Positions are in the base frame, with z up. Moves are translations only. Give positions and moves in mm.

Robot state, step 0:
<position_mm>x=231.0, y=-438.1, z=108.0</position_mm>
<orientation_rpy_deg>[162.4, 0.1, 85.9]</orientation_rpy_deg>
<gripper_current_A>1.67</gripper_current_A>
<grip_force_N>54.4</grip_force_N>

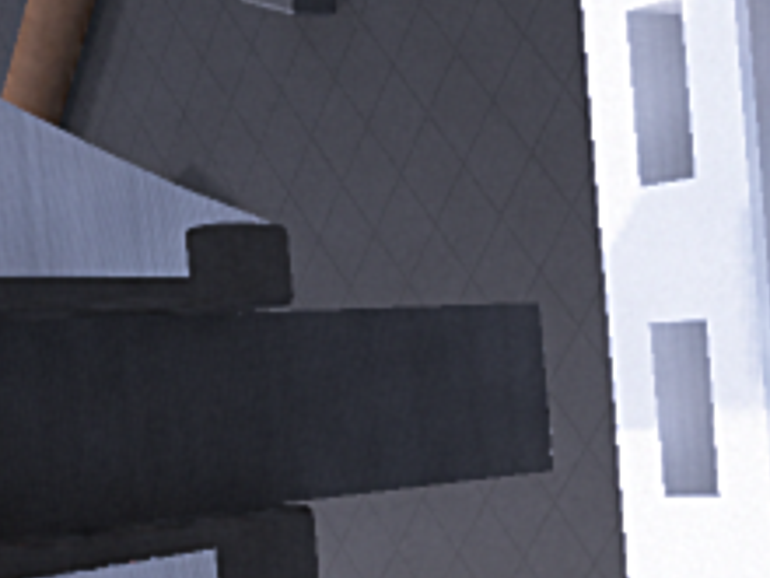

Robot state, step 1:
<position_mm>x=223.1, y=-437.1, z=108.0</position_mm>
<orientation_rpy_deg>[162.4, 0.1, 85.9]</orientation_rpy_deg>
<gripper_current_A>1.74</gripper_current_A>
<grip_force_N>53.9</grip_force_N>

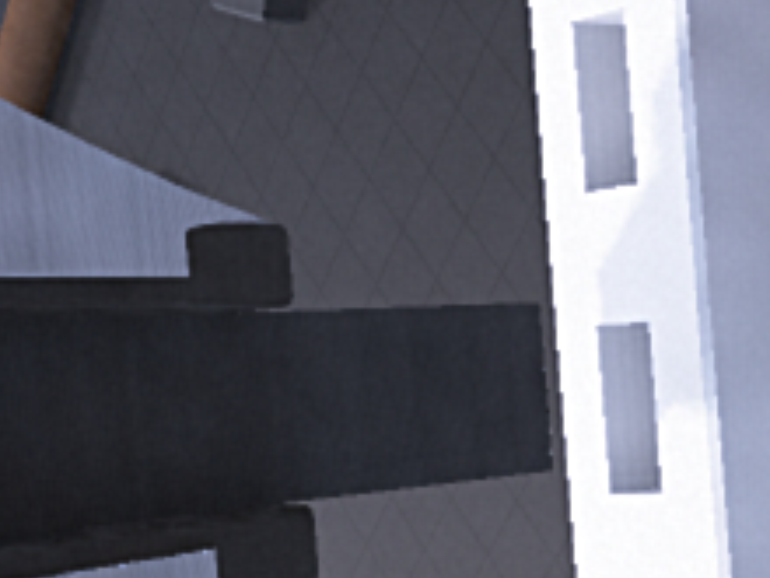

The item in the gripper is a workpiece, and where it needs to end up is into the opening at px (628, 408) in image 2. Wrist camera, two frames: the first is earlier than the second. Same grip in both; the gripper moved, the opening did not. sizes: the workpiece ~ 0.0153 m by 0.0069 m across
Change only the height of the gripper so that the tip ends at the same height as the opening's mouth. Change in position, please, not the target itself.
x=0.0, y=0.0, z=-10.2

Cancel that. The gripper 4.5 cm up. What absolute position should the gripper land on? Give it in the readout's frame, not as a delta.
x=223.1, y=-437.1, z=153.0
